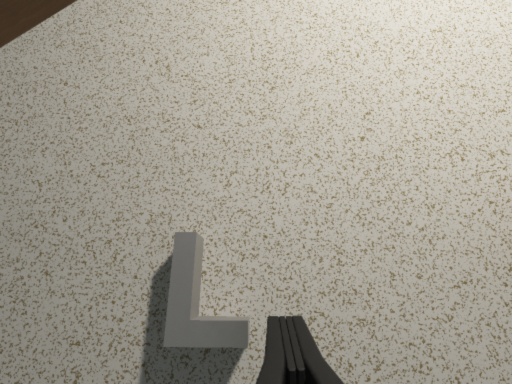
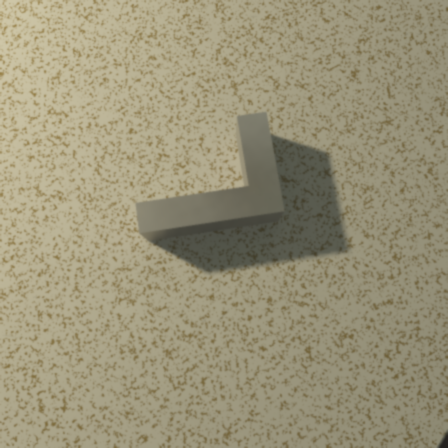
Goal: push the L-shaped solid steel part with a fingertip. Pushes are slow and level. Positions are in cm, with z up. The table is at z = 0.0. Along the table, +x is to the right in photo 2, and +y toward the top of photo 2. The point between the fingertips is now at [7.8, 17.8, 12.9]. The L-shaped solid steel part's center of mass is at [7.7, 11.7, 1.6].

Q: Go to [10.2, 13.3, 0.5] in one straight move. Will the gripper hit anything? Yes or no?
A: Yes
